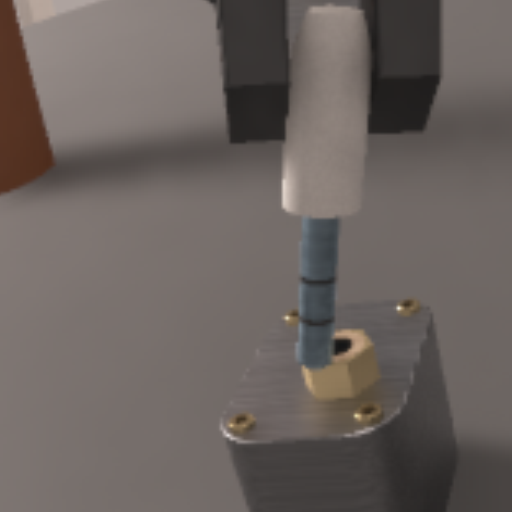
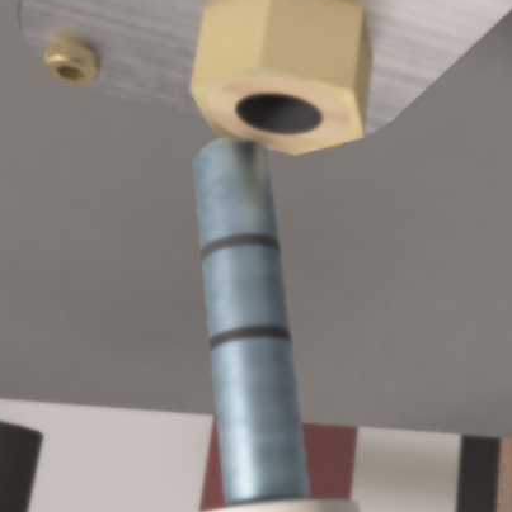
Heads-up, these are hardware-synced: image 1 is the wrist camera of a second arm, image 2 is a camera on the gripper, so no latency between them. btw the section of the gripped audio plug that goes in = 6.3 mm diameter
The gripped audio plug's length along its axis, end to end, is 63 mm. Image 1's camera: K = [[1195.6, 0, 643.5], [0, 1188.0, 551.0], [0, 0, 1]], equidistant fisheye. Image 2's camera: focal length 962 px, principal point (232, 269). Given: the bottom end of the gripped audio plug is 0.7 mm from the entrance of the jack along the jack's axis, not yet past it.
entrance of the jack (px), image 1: (335, 347)
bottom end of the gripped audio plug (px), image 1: (315, 364)
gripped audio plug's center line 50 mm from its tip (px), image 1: (329, 89)
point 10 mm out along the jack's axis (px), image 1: (323, 299)
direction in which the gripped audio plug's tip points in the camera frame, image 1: [-0.16, 0.81, 0.56]
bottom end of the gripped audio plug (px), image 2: (229, 149)
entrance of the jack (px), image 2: (278, 114)
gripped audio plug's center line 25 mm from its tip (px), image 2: (261, 445)
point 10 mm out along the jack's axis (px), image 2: (261, 232)
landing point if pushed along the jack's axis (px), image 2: (230, 141)
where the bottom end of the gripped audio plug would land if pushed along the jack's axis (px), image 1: (315, 367)
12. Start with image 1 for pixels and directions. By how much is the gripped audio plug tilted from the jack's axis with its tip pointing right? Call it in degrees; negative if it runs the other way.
-14
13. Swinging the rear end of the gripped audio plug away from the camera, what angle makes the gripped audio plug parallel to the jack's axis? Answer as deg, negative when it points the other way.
-1
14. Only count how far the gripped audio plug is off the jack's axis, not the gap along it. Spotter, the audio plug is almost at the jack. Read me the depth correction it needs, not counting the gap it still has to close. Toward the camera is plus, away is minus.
-6 mm
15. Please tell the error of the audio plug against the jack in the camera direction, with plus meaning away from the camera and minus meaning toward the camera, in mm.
-6 mm
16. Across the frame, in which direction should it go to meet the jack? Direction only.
right
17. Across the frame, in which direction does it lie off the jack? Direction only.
left
